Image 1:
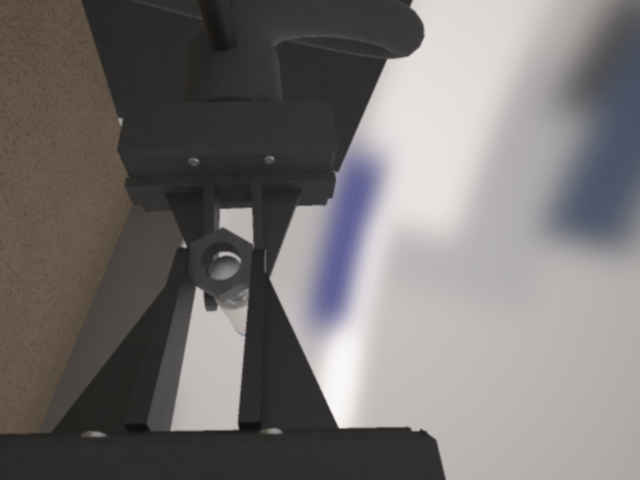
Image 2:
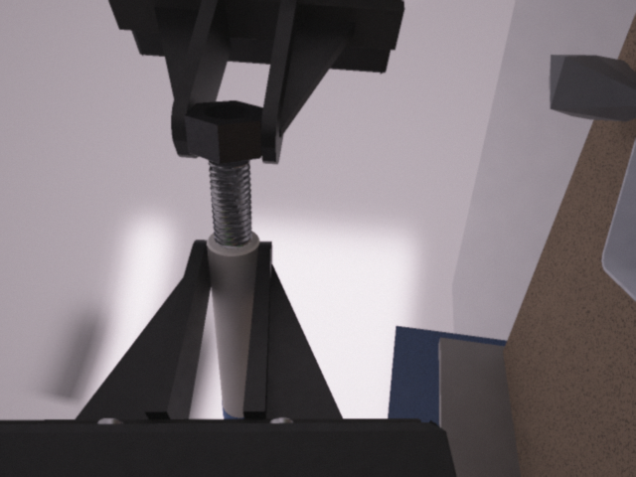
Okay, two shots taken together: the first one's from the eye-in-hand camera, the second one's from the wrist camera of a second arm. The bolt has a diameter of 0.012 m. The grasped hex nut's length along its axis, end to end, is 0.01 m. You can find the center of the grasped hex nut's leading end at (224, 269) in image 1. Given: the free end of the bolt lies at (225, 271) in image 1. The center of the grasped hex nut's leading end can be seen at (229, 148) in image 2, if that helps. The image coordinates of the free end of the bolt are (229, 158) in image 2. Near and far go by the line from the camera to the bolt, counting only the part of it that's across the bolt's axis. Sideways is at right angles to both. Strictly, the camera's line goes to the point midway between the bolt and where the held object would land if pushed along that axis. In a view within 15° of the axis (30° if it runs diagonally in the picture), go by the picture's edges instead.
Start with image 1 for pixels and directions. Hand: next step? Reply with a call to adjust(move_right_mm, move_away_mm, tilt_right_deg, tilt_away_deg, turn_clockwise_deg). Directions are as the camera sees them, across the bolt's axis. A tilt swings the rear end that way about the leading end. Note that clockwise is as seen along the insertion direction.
adjust(0.1, 0.0, 0, 0, 0)
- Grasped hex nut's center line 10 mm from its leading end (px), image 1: (220, 260)
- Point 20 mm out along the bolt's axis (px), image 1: (218, 253)
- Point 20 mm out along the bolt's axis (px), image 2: (225, 83)
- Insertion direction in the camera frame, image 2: [-0.06, 0.83, 0.56]
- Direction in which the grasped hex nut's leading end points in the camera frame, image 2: [-0.06, 0.83, 0.56]
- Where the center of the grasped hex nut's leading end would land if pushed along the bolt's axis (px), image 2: (229, 158)
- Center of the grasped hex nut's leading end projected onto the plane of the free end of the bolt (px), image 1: (225, 271)
